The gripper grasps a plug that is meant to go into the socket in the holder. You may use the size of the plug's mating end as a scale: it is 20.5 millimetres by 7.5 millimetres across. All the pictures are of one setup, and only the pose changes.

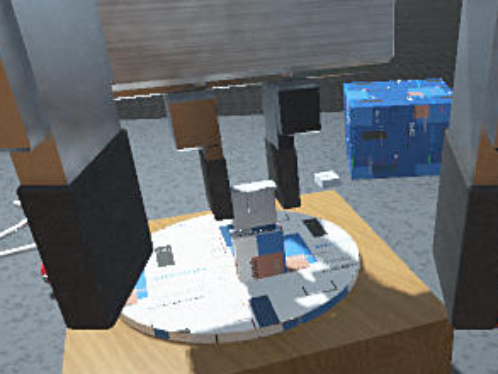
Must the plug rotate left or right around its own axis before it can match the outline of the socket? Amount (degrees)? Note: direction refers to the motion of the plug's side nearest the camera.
0°
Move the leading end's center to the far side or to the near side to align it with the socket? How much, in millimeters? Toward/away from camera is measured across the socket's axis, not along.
0.0 mm
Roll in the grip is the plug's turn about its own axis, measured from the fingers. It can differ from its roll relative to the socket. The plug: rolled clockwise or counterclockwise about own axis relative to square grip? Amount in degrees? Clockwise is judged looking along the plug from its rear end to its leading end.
0°
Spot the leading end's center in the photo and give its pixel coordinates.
(255, 224)
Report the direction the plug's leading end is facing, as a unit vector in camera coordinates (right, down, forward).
[0.03, 0.86, 0.51]

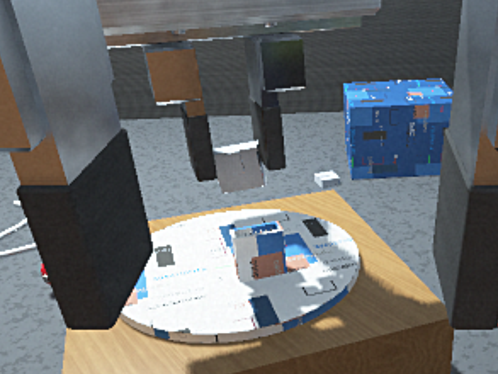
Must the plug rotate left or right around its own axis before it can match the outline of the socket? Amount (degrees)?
18° right
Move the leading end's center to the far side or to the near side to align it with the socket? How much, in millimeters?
2.6 mm to the near side
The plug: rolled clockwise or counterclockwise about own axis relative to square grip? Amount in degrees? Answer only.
18° clockwise
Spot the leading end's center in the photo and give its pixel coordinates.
(244, 187)
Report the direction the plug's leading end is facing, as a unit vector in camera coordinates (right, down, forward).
[0.17, 0.82, 0.55]

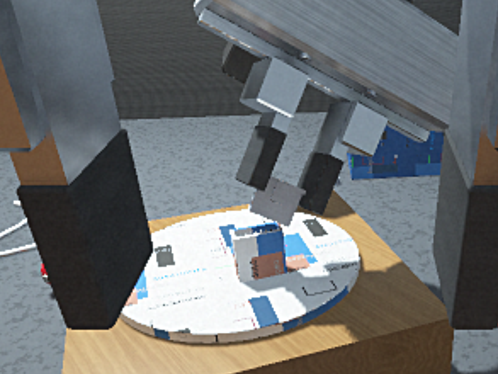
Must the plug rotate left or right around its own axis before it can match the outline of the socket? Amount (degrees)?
10° right
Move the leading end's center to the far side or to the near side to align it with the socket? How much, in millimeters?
1.5 mm to the far side
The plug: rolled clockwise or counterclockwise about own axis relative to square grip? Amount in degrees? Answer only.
10° clockwise
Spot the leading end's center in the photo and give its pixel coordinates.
(268, 218)
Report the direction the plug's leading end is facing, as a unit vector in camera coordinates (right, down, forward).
[-0.39, 0.92, 0.10]

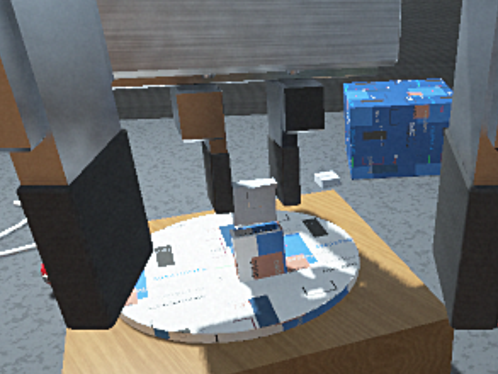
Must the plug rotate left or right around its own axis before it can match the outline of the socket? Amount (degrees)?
0°
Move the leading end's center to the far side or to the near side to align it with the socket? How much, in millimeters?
2.6 mm to the near side
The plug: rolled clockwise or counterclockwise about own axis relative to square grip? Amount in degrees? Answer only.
0°
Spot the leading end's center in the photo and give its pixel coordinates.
(254, 221)
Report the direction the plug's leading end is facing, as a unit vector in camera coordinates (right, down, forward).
[-0.01, 0.88, 0.48]

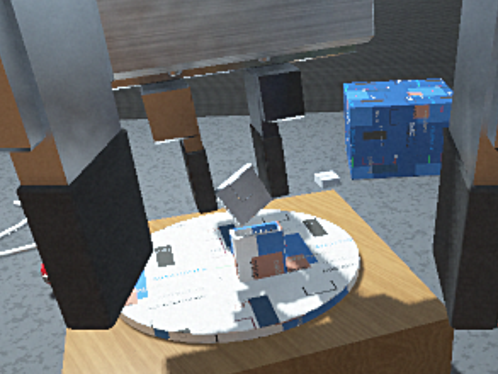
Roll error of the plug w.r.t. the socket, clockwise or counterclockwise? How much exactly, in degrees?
11° counterclockwise
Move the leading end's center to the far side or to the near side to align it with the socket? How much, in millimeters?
1.9 mm to the far side
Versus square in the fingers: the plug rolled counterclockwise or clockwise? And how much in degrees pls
9° counterclockwise
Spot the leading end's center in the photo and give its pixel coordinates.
(256, 211)
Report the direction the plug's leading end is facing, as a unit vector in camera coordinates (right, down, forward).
[0.53, 0.72, 0.44]

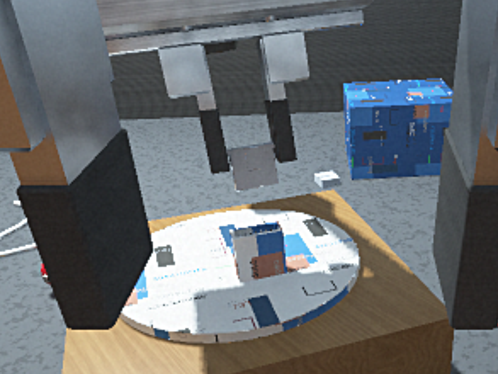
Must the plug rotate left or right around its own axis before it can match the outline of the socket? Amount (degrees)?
5° right
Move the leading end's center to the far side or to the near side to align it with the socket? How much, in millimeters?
10.3 mm to the near side
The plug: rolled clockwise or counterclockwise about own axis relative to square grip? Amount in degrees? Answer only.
2° counterclockwise
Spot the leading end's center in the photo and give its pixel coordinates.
(257, 186)
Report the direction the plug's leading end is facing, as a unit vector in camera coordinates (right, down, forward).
[0.13, 0.93, 0.35]

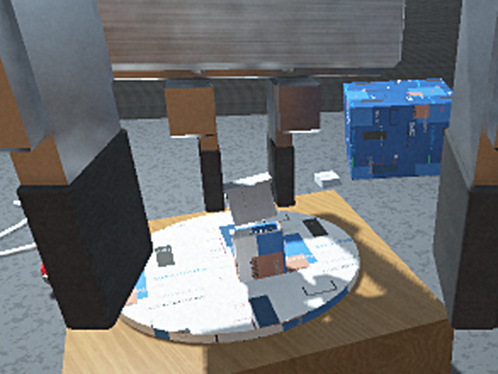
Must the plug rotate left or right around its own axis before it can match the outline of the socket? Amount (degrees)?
1° right
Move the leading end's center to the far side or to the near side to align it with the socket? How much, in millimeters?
1.8 mm to the far side
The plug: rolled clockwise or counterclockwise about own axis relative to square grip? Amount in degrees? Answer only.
4° counterclockwise
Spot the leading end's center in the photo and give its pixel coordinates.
(255, 218)
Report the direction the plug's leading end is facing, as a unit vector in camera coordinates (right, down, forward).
[0.13, 0.83, 0.54]

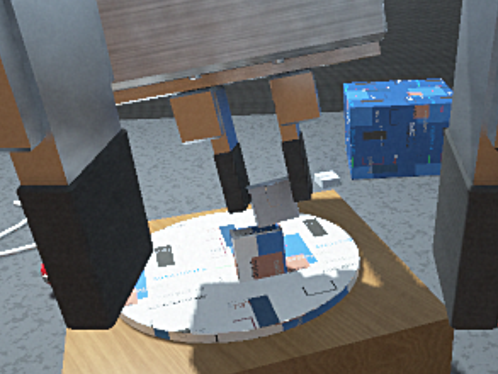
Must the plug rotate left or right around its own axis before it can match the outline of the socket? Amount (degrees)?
1° left
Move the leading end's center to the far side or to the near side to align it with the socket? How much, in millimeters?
0.4 mm to the near side
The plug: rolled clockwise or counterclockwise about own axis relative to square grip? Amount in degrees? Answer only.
18° counterclockwise
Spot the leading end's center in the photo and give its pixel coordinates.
(277, 221)
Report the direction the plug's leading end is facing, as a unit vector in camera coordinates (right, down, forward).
[0.17, 0.91, 0.39]
